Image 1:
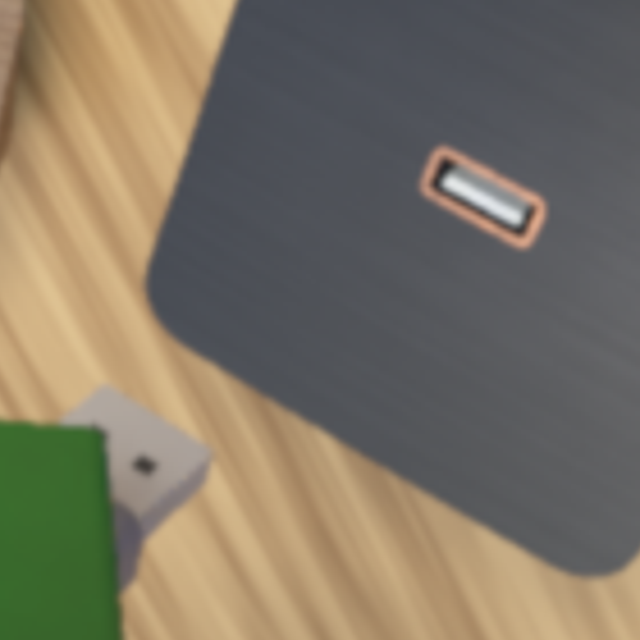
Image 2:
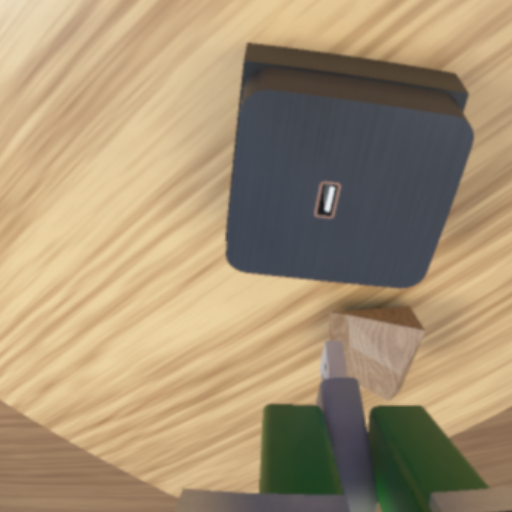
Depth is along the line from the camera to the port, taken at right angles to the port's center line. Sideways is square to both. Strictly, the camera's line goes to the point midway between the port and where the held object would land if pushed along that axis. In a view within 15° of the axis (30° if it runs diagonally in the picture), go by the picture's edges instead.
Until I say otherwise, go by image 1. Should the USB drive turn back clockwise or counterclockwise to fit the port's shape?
clockwise
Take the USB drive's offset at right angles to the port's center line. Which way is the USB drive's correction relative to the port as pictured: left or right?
Right
